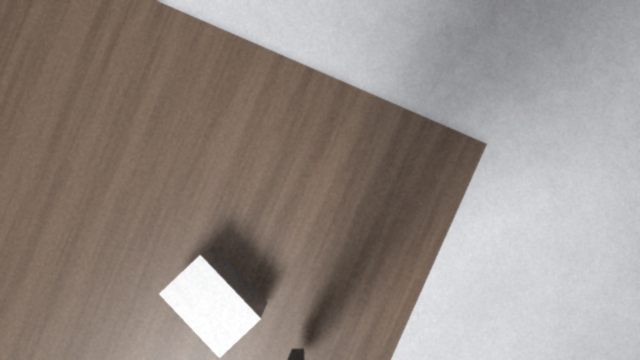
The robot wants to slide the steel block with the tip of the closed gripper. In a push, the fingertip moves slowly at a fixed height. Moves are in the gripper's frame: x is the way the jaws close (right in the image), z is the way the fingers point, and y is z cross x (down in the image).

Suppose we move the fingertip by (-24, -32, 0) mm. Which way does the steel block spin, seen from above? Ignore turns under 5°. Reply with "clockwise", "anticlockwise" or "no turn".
anticlockwise
